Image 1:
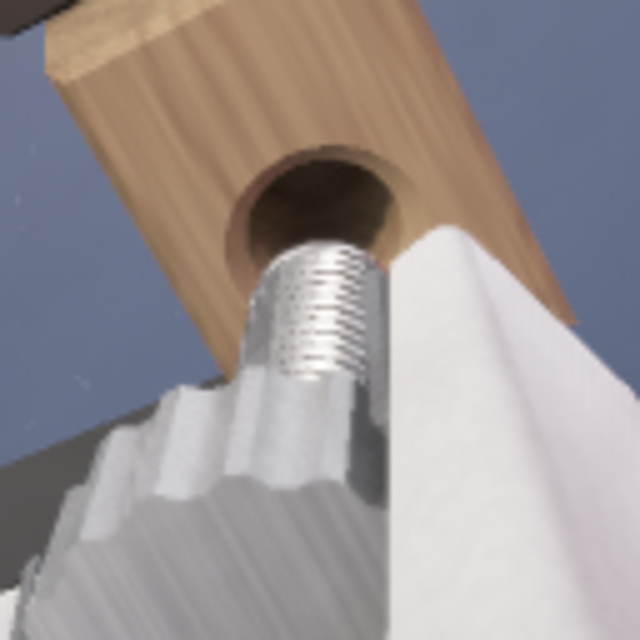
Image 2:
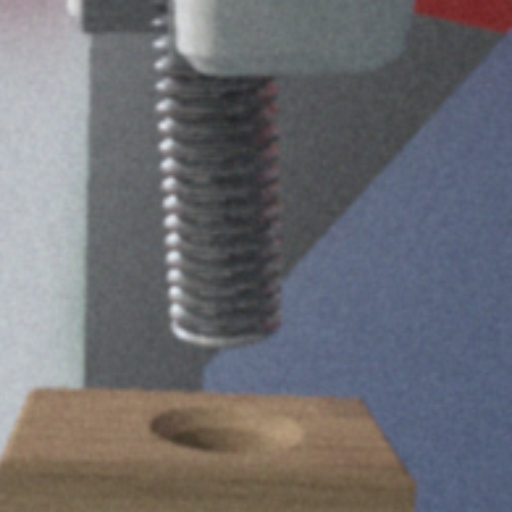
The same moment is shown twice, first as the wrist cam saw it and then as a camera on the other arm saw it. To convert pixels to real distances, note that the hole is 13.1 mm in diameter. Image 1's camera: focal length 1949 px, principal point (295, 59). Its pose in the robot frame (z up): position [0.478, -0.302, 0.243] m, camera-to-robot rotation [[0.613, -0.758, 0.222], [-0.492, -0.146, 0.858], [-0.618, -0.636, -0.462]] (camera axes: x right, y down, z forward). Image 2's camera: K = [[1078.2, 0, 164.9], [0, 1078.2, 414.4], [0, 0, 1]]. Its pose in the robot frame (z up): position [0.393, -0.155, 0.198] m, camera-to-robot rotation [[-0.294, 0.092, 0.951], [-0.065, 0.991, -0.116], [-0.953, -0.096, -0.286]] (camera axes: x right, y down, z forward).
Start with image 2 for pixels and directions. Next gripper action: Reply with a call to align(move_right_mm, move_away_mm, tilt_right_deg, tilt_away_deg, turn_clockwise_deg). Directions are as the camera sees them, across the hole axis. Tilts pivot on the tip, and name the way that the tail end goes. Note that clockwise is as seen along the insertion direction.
align(0.6, 1.8, 5, 11, 0)
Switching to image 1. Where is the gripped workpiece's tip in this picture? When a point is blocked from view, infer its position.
(327, 309)
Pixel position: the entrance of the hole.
(328, 242)
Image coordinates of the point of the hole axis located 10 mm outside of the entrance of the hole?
(347, 295)
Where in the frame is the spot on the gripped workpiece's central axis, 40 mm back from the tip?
(290, 617)
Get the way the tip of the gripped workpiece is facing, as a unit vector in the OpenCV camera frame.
[0.07, -0.32, 0.94]
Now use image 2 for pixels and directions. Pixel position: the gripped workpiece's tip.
(226, 327)
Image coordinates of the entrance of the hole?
(226, 428)
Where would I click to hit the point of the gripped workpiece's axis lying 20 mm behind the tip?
(219, 137)
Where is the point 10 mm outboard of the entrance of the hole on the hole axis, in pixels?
(231, 340)
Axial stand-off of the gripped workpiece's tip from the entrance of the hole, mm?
11.8 mm
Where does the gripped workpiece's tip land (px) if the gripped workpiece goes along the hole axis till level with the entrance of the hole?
(221, 432)
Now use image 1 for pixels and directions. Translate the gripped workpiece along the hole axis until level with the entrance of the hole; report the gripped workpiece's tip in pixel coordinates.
(306, 244)
